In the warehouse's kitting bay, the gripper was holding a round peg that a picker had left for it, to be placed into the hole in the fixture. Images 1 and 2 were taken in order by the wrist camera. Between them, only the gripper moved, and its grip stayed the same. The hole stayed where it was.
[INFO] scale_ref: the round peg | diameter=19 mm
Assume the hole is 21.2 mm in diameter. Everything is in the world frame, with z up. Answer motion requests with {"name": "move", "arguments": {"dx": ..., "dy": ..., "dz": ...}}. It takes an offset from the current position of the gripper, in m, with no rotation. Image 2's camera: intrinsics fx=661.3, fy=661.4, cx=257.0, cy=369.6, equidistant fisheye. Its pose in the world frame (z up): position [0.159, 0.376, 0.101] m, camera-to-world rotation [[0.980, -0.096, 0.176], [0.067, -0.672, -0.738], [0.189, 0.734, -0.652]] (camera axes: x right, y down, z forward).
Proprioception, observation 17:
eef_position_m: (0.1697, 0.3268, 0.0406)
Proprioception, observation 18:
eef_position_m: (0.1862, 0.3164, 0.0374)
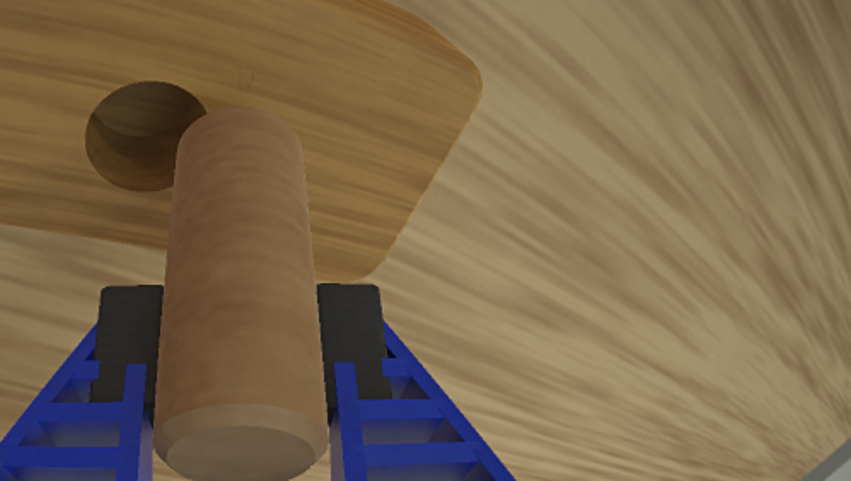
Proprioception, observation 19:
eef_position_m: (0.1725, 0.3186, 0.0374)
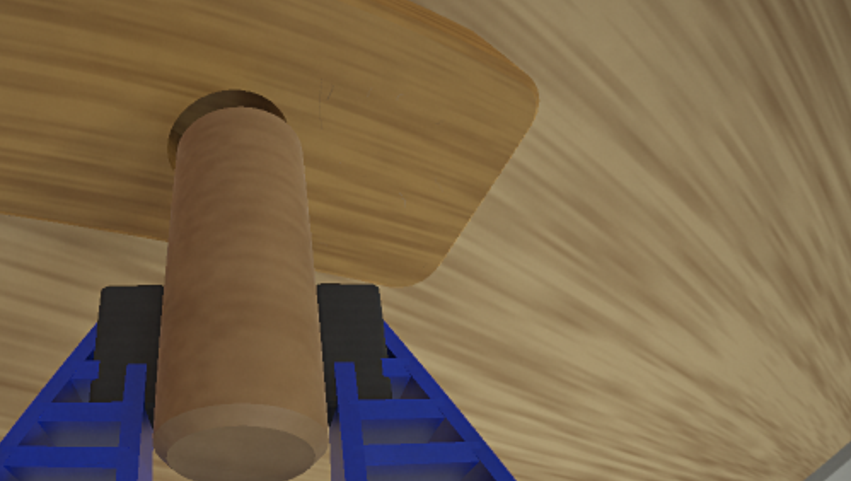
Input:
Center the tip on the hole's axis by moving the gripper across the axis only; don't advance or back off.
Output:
{"name": "move", "arguments": {"dx": 0.0003, "dy": -0.0049, "dz": 0.0000}}

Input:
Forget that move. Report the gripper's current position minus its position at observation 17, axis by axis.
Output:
(0.0028, -0.0082, -0.0032)

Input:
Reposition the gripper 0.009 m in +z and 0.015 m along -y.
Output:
{"name": "move", "arguments": {"dx": 0.0000, "dy": -0.0150, "dz": 0.0090}}
